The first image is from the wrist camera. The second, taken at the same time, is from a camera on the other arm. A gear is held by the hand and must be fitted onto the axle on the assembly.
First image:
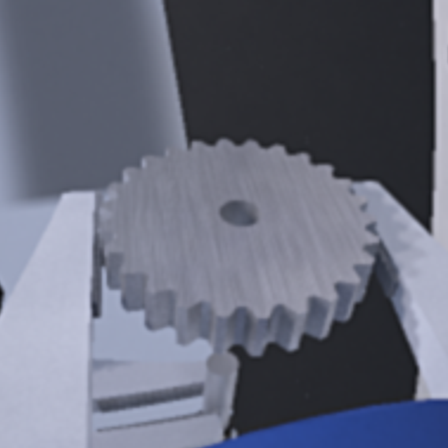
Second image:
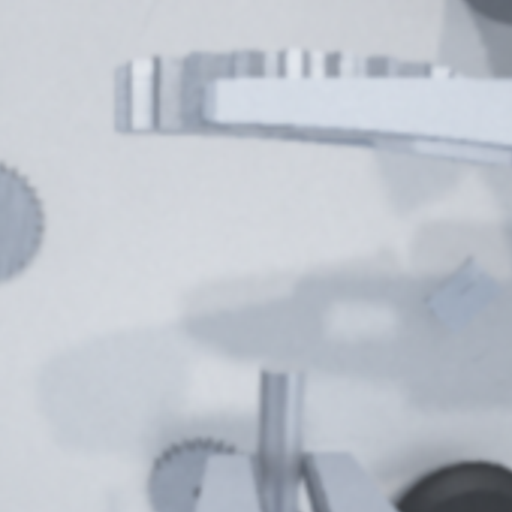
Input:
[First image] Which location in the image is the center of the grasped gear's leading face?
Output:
[236, 250]
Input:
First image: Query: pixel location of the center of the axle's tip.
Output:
[222, 363]
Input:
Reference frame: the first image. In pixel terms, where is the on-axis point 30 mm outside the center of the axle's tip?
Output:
[233, 273]
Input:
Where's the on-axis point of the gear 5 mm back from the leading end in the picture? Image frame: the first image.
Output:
[238, 231]
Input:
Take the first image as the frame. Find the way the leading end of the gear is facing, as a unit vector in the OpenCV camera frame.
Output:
[-0.03, 0.86, 0.50]
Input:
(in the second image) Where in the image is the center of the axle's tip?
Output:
[282, 367]
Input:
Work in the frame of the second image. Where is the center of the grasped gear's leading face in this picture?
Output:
[288, 133]
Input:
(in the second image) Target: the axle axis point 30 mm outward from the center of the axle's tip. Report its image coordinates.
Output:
[287, 175]
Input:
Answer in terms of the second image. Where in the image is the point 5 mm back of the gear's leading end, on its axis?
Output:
[288, 100]
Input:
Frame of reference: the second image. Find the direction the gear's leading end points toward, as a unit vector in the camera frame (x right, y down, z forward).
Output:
[-0.01, 0.96, 0.27]
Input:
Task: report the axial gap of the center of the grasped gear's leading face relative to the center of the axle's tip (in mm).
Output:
36.3 mm
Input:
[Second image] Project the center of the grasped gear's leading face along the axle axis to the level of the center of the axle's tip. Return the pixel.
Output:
[282, 367]
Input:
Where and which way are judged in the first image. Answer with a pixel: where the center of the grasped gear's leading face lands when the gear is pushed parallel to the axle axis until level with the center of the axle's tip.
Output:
[222, 363]
